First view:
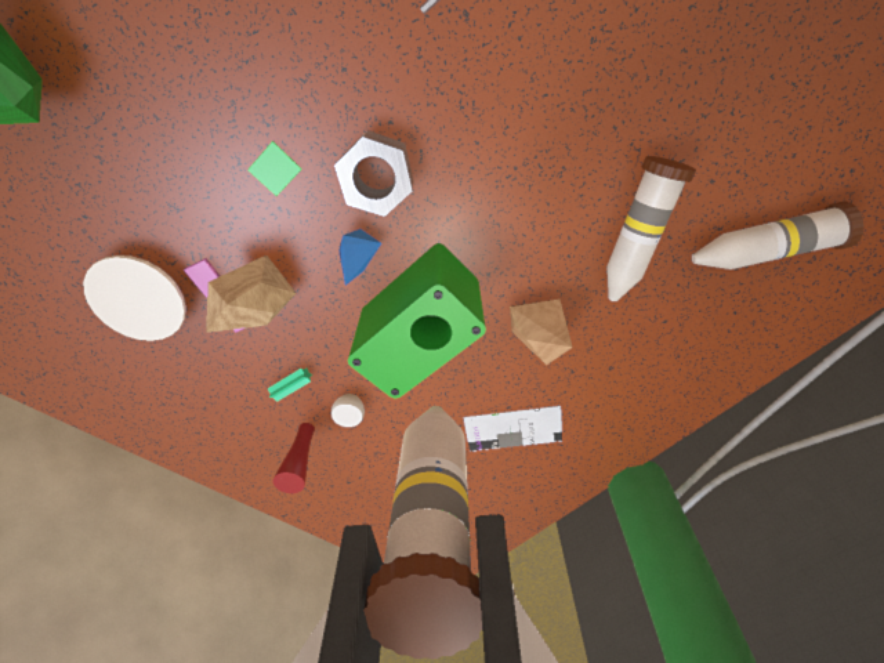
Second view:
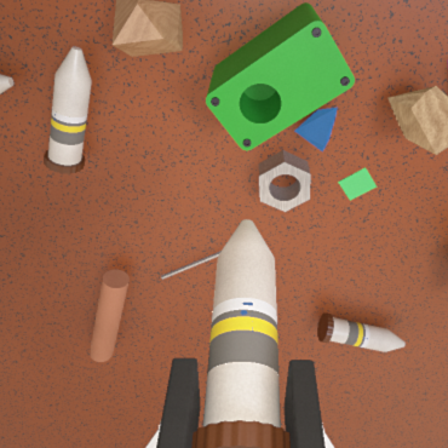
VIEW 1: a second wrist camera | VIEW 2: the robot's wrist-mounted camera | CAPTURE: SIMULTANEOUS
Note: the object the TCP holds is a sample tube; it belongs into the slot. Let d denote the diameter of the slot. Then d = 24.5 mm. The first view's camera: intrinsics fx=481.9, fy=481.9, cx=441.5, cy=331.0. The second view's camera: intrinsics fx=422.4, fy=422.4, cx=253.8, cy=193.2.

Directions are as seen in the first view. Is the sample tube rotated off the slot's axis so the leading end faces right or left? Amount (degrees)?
Right, 1 degree
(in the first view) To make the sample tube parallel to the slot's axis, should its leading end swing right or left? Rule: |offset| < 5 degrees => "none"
none
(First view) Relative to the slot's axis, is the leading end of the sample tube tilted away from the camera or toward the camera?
Away
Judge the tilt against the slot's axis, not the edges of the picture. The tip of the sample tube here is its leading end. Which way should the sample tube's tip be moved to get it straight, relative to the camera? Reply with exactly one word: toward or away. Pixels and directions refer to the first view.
toward
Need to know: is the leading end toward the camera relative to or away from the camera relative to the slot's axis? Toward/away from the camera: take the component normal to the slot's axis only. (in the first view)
Toward
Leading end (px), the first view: (435, 411)
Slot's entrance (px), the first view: (431, 333)
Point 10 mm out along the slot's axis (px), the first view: (430, 342)
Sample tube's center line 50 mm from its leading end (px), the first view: (430, 500)
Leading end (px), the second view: (247, 223)
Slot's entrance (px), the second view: (260, 104)
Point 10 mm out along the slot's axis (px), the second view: (260, 110)
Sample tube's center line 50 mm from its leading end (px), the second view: (244, 332)
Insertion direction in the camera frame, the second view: [0.00, -0.54, 0.84]
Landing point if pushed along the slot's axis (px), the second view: (249, 135)
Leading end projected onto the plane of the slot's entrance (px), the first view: (437, 302)
